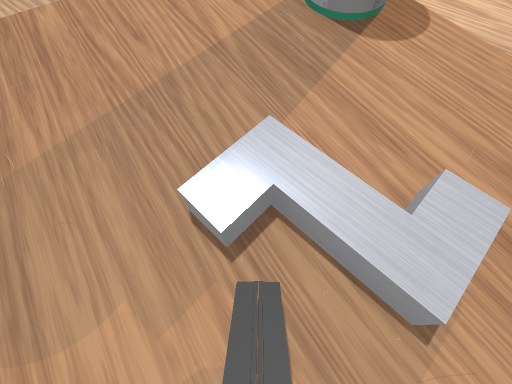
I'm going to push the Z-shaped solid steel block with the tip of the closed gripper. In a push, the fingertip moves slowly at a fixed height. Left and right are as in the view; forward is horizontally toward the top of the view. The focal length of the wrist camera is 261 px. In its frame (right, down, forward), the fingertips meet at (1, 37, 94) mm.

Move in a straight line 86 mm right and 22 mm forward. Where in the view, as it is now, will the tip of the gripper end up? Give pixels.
(472, 234)

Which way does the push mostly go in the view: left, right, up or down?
right

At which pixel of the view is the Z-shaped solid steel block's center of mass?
(333, 209)

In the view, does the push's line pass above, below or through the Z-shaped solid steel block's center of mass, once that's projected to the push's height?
Below it

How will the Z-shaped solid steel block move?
It slides, and turns counterclockwise by about 35° (seen from above).
